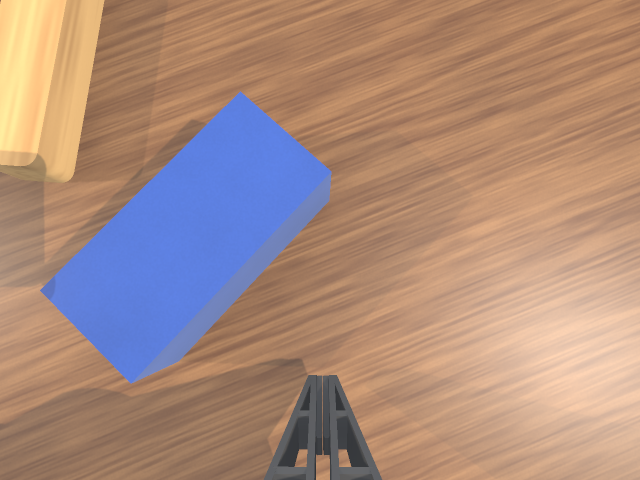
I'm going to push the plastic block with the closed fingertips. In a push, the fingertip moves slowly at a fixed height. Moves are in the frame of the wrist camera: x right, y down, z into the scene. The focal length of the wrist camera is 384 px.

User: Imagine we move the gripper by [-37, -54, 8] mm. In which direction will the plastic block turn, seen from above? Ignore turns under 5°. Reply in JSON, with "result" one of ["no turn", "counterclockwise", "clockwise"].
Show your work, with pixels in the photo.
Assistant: The push goes from [322, 383] to [214, 215].
In the photo, it goes mostly up.
The center of mass is at [206, 238].
The push's line passes right of the center of mass.
Pushing up, right of the center of mass, turns it counterclockwise.
Answer: {"result": "counterclockwise"}

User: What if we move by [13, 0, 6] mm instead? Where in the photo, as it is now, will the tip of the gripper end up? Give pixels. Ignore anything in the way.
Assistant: [362, 377]
